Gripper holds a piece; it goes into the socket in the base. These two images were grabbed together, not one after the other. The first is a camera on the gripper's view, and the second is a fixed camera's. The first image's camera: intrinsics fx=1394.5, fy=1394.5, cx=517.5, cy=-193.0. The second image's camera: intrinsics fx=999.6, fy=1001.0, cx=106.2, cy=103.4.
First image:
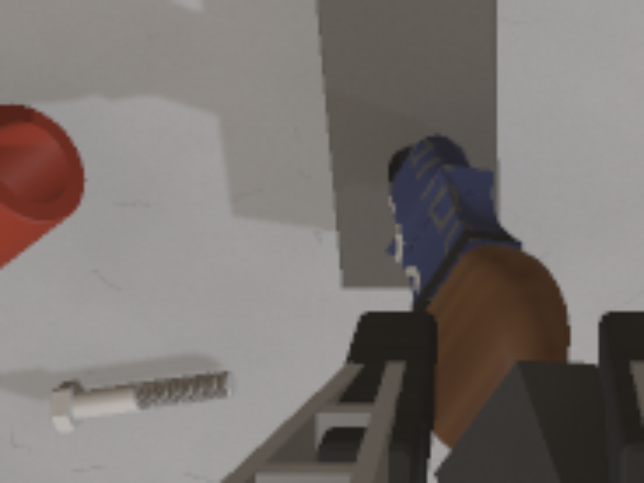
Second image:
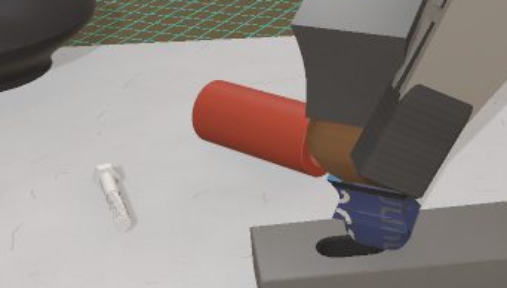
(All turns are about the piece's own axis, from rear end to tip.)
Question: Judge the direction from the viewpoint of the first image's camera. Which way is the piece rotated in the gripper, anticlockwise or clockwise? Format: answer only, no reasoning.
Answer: Clockwise
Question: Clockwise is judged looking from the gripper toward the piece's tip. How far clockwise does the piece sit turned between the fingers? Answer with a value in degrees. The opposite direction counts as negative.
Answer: 30.2
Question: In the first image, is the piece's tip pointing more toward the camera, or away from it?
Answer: Away
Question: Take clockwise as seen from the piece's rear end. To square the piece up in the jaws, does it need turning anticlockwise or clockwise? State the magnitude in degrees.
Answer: 30.2 degrees anticlockwise
